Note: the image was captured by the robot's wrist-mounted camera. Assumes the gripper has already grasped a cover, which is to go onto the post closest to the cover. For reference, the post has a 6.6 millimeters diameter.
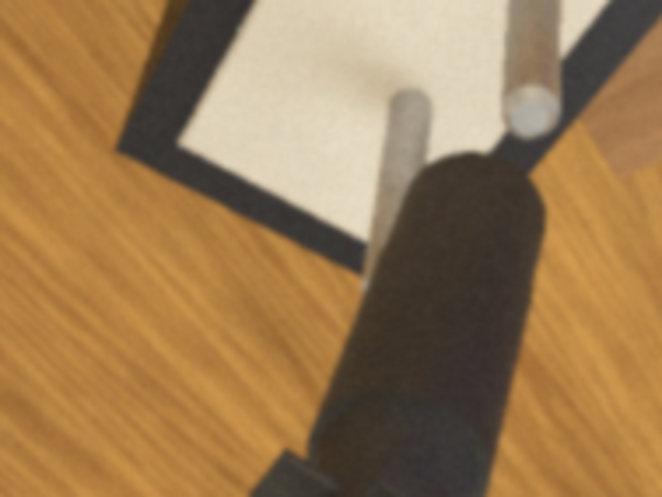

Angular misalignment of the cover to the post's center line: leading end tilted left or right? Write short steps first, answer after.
Leading end at (473, 217)
30 mm back along its center line: (422, 383)
If it were straight, that would be at (458, 416)
The difference has a component of 36.8 px left
At about 10.7 px/mm, that's 36.8 / 10.7 = 3.4 mm
Its tail end leans asin(3.4 / 30) = 7° that way, so its leading end points right
Final answer: right

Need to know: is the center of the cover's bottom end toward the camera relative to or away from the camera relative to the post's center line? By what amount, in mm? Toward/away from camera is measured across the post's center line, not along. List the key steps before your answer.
Leading end at (473, 217), post at (529, 118)
Gap along the axis ≈ 13.0 mm
Pushed straight on, it lands at (479, 146)
Its miss has a component of 28.8 px away from the camera
Scale that way ≈ 7.72 px/mm
Offset = 28.8 / 7.72 = 3.7 mm
Final answer: away, 3.7 mm

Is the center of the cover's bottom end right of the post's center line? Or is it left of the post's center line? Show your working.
Leading end at (473, 217), post at (529, 118)
Gap along the axis ≈ 13.0 mm
Pushed straight on, it lands at (479, 146)
Its miss has a component of 48.7 px left
Scale that way ≈ 8.93 px/mm
Offset = 48.7 / 8.93 = 5.5 mm
Final answer: left

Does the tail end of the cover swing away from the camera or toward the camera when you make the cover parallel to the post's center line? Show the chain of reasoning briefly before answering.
Leading end at (473, 217)
30 mm back along its center line: (422, 383)
If it were straight, that would be at (458, 416)
The difference has a component of 27.6 px toward the camera
At about 7.6 px/mm, that's 27.6 / 7.6 = 3.6 mm
Its tail end leans asin(3.6 / 30) = 7° that way, so its leading end points away from the camera
Final answer: away
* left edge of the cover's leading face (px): (402, 211)
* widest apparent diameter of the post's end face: 38 px
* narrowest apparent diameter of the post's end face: 33 px
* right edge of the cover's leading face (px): (547, 223)
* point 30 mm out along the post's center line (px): (522, 296)
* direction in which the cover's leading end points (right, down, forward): [0.24, -0.69, 0.68]
